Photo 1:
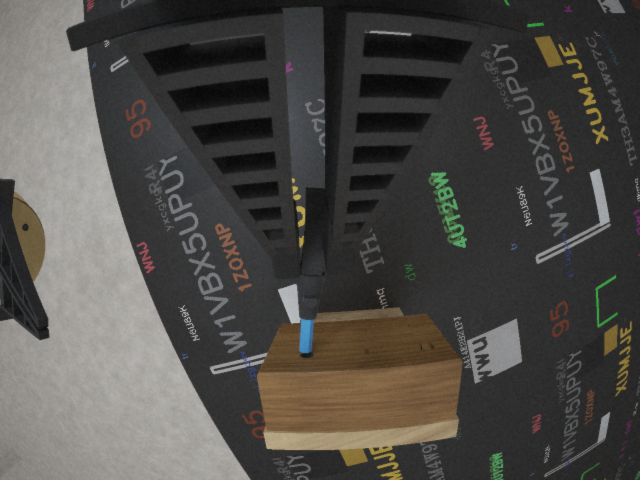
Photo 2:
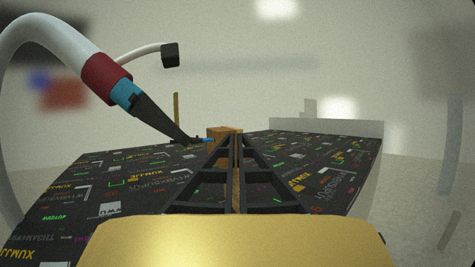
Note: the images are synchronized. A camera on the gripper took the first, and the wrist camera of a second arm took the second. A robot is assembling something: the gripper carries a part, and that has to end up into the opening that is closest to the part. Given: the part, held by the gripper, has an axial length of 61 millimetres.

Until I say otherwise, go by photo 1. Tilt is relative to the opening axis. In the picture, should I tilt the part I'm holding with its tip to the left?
No
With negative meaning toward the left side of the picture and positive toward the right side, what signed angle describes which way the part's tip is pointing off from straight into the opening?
-8.4°
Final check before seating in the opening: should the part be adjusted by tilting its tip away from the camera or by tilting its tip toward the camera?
It should be adjusted by tilting its tip 1.7° toward the camera.
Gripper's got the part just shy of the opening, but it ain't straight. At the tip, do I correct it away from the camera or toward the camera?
Toward
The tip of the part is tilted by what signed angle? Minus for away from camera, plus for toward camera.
-1.7°
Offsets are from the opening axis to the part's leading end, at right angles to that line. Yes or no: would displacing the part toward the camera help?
No
